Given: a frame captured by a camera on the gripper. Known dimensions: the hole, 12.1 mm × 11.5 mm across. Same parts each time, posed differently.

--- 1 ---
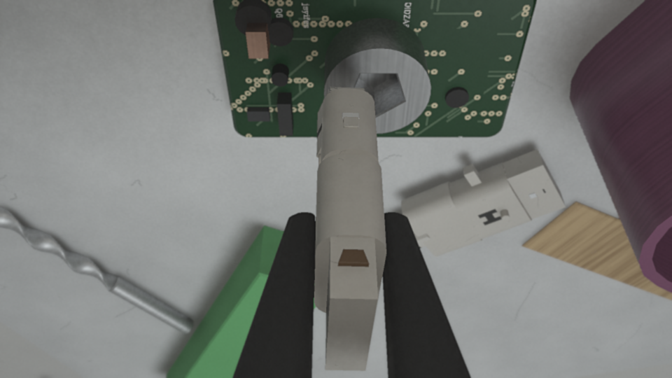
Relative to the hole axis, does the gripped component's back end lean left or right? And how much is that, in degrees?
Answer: 0°
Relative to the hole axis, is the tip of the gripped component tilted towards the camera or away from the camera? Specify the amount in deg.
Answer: 0°
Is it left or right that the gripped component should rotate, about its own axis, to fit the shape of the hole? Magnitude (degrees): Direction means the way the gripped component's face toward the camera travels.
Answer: Left, 2°
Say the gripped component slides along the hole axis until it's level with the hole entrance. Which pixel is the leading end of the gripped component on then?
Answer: (345, 82)

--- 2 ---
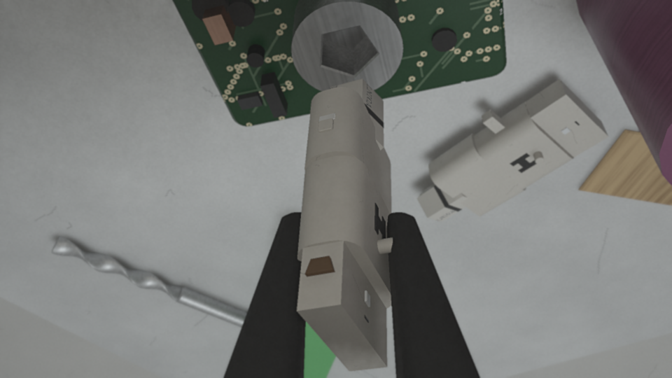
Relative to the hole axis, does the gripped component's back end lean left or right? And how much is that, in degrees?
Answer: Left, 3°
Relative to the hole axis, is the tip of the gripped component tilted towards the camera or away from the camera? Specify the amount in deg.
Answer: Towards, 3°
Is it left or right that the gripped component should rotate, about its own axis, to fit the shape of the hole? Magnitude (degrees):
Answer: Right, 6°
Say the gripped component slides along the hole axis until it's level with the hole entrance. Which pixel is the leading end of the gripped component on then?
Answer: (353, 71)

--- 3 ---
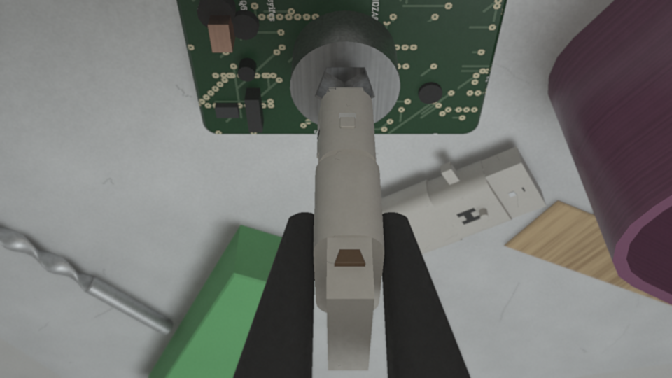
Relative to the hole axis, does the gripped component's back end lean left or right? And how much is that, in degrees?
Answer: 0°
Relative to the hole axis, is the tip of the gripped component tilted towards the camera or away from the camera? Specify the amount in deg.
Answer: 0°
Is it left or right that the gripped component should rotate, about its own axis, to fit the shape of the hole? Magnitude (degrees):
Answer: 0°
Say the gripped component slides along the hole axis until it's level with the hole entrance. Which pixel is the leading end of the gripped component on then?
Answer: (345, 88)

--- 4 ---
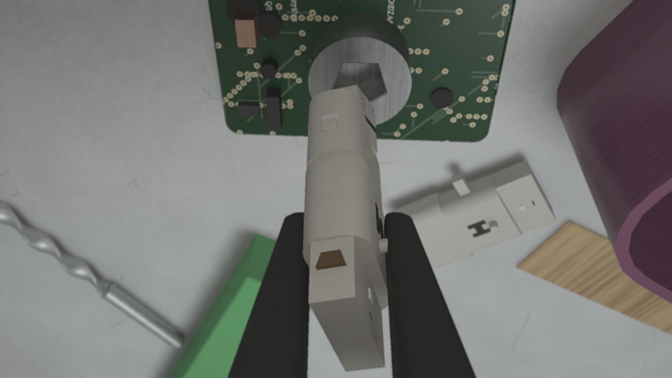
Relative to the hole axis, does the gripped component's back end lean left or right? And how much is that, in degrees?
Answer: Right, 3°
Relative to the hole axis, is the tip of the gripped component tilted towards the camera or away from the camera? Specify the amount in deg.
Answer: Towards, 6°
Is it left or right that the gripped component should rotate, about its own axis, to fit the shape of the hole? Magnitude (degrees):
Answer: Right, 14°
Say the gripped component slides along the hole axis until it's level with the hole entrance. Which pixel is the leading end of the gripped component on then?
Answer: (348, 73)

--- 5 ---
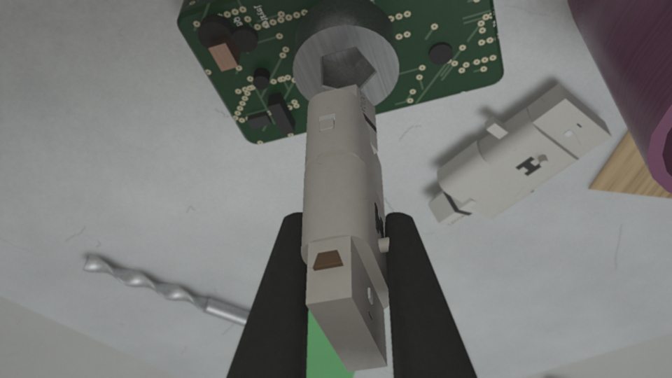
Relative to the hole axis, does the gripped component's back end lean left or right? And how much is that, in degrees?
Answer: 0°
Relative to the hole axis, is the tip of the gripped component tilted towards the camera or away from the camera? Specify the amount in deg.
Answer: 0°
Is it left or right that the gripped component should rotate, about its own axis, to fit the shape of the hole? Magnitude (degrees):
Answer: Left, 2°
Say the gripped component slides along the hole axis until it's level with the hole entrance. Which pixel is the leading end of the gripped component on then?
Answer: (345, 71)

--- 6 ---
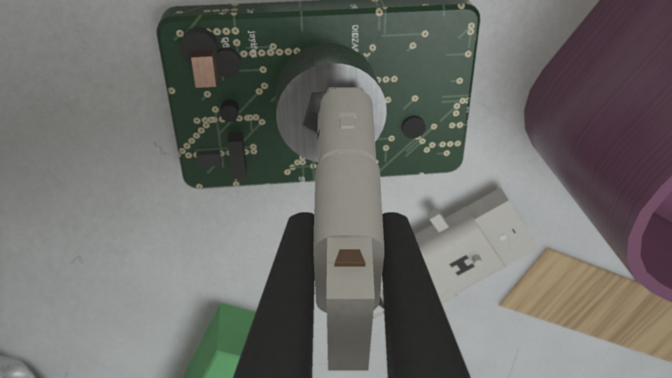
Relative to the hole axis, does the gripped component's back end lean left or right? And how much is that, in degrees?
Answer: Left, 8°
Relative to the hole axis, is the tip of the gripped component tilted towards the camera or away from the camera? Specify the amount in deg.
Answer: Towards, 12°
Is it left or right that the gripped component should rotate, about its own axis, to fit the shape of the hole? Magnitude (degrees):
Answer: 0°
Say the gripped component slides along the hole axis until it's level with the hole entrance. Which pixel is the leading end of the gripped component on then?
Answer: (344, 102)

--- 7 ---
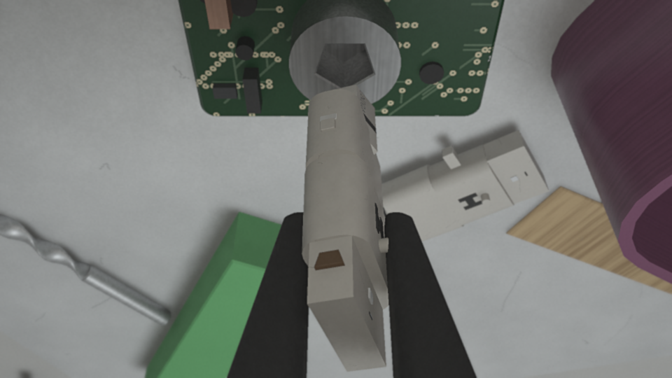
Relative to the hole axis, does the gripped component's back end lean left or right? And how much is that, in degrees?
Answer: 0°
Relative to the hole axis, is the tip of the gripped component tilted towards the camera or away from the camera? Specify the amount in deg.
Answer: 0°
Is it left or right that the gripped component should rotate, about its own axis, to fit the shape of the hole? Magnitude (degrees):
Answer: Right, 16°
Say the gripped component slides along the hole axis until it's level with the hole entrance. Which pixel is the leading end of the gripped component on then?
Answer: (345, 84)

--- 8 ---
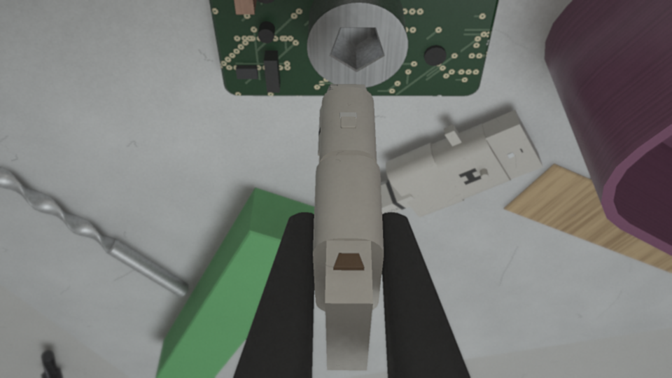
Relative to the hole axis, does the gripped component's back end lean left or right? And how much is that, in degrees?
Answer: 0°
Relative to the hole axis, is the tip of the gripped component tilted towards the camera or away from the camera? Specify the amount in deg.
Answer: Towards, 1°
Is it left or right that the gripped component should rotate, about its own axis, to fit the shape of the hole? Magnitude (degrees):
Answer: 0°
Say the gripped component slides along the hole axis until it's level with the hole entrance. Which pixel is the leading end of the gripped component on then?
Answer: (346, 41)
